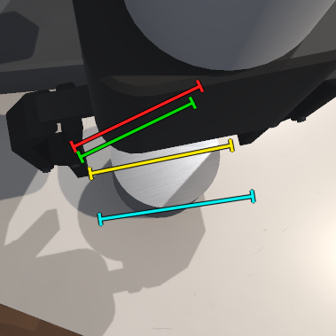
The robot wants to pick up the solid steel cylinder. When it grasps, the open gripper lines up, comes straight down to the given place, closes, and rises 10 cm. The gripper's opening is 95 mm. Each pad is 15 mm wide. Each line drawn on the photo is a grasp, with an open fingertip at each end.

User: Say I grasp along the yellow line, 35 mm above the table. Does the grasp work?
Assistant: Yes.
